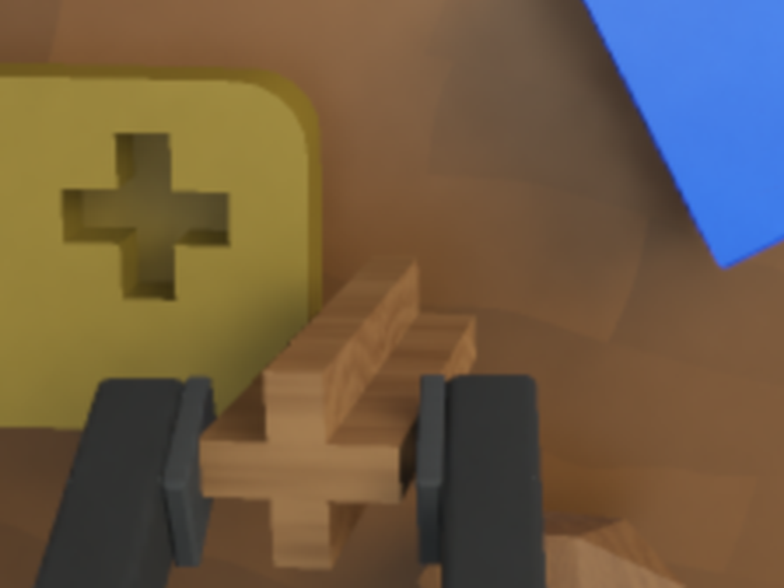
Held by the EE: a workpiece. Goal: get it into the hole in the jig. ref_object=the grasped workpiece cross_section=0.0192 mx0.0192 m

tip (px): (396, 335)
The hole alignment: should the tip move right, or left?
left
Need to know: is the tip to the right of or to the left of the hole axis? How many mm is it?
30.5 mm right
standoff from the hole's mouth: 3.2 mm
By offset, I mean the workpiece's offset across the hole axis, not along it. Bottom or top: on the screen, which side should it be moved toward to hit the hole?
top
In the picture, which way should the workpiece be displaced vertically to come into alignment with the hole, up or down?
Up
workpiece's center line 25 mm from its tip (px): (353, 394)
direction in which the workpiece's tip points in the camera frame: [0.15, -0.31, 0.94]
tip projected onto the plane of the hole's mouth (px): (398, 328)
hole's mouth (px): (145, 217)
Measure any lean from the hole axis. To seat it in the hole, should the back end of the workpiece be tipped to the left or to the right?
right
